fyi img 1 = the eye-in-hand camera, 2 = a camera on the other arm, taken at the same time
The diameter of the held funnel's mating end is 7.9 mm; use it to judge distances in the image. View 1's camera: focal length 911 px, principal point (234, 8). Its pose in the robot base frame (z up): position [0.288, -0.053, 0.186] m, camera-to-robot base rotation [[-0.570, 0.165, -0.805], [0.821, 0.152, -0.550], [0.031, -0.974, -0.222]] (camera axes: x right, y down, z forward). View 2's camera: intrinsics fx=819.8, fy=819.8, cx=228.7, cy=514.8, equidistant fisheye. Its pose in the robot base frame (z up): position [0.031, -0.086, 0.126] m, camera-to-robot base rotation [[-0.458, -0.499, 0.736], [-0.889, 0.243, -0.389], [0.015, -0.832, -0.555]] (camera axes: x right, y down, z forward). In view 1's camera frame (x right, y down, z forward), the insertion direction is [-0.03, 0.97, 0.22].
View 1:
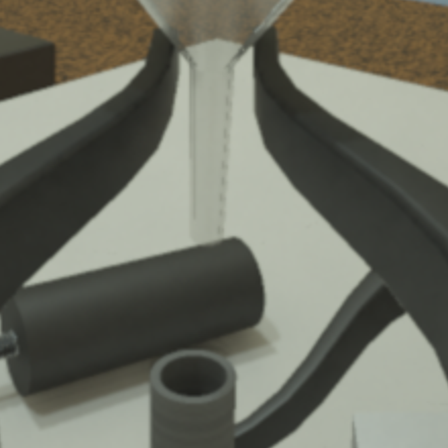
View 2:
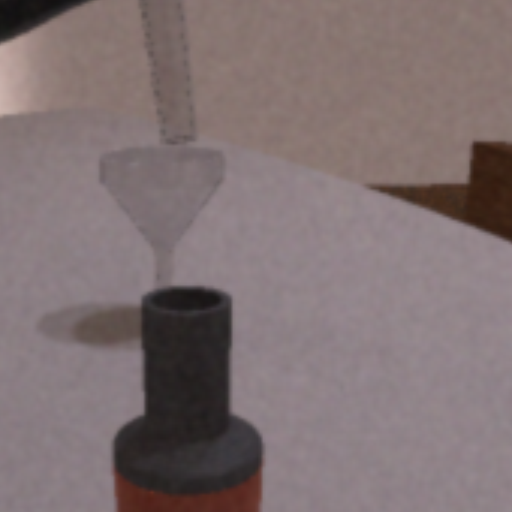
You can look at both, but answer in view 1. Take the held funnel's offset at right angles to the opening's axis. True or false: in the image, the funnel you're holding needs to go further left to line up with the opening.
True
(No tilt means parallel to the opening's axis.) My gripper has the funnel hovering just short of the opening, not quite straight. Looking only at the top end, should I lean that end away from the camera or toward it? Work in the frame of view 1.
Away from the camera.
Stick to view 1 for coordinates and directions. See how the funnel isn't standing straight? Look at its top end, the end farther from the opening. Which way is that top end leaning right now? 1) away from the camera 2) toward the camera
2
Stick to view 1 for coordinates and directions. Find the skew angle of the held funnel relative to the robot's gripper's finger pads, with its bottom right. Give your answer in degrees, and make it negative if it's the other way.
-3
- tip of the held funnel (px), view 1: (206, 235)
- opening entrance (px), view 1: (193, 375)
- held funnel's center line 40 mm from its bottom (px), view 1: (212, 36)
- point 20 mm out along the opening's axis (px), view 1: (195, 281)
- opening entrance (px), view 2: (186, 299)
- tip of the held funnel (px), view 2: (180, 142)
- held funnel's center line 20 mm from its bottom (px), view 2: (165, 28)
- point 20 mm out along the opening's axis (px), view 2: (186, 193)
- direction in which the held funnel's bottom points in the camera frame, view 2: [0.11, 0.86, 0.50]
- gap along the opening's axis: 29 mm
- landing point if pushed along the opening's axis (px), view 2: (181, 302)
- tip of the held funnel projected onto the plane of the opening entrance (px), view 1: (202, 375)
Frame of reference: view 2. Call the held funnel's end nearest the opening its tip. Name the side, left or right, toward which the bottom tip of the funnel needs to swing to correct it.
left
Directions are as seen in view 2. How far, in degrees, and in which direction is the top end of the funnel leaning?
7° to the left
